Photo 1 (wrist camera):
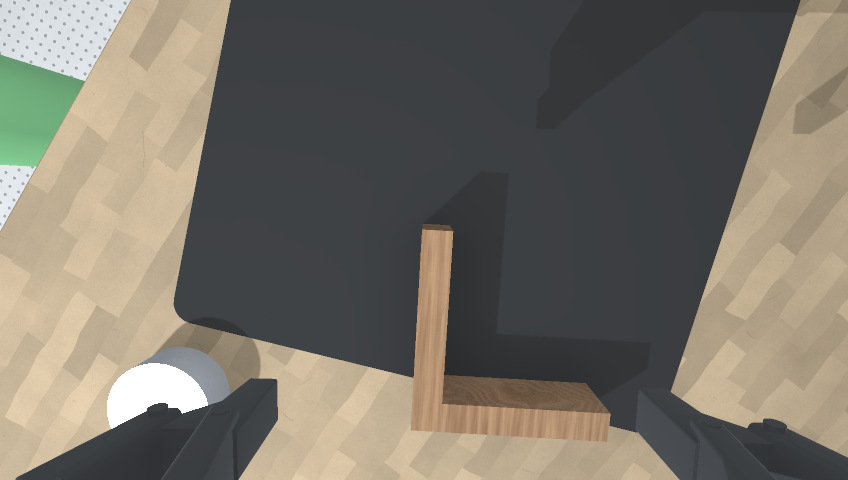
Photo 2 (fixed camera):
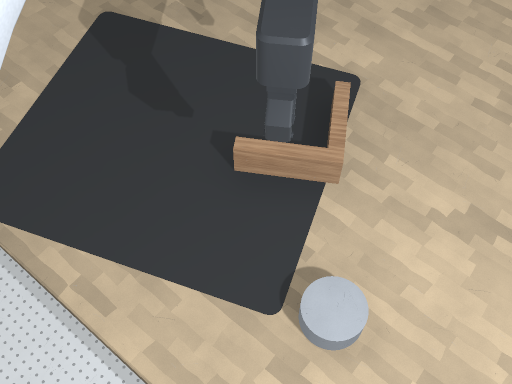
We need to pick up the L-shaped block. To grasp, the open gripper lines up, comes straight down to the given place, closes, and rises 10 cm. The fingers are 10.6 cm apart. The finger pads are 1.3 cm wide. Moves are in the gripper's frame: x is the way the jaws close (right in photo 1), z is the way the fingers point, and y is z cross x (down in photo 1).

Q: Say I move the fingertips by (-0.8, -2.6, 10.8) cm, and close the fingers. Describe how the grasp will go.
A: It's held firmly, and lifts cleanly.

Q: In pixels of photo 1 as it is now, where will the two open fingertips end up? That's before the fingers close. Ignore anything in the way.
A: (329, 257) and (529, 262)

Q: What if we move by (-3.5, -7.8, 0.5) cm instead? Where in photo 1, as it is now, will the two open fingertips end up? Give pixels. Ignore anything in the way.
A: (157, 130) and (526, 138)

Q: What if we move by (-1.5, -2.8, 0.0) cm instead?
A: (224, 308) and (592, 317)
